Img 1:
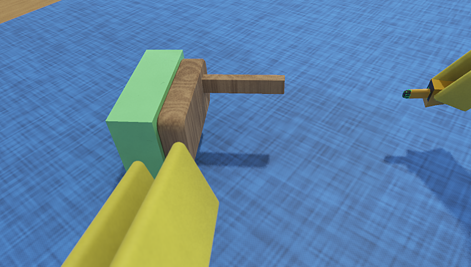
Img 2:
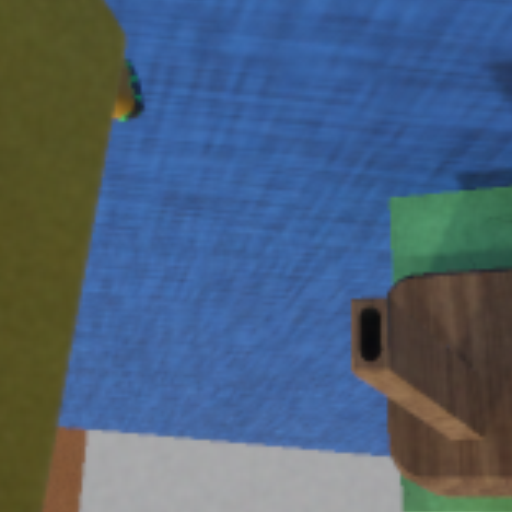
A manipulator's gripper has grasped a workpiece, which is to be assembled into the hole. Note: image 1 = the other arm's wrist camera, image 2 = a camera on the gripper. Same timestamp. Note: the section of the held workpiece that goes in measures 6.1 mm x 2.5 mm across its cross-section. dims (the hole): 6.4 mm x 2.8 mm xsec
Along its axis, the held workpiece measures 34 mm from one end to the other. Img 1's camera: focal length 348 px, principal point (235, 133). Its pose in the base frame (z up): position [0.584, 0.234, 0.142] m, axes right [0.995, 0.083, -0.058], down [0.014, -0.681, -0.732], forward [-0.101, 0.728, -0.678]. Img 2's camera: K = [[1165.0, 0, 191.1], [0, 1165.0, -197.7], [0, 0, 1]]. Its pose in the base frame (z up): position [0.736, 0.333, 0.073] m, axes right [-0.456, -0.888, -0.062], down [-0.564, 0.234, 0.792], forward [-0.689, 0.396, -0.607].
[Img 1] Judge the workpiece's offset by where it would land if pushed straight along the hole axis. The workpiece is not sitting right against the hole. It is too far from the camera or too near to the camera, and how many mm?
Too far from the camera, by 4 mm.
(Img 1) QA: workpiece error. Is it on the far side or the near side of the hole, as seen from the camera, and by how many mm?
Far side, 4 mm
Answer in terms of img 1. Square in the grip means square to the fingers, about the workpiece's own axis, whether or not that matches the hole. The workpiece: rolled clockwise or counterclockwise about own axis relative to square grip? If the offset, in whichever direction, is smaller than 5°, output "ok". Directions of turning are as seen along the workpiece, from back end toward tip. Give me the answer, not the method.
ok
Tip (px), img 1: (403, 94)
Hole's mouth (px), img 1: (284, 84)
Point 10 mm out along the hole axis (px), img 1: (304, 84)
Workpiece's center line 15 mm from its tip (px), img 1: (434, 93)
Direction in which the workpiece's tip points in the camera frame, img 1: [-0.99, 0.01, 0.16]
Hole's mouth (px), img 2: (370, 333)
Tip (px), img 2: (133, 96)
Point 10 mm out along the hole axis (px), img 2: (342, 312)
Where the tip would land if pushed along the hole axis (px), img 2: (358, 285)
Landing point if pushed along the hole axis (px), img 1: (284, 92)
